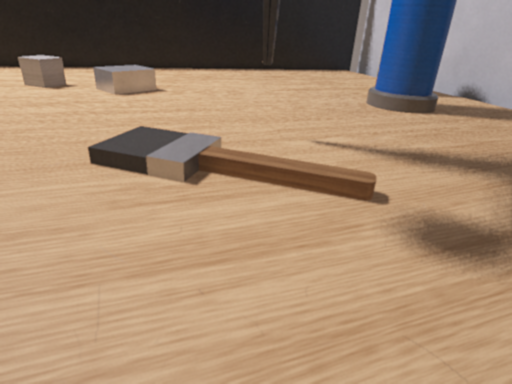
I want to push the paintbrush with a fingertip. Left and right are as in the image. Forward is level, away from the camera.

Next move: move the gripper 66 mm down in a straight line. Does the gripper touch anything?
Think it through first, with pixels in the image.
Path of the gripper's tip: [267, 64] to [262, 140]
Height above the table: 61 mm to -6 mm
After 62 mm, a finger hits the table at [259, 135].
Answer: Yes
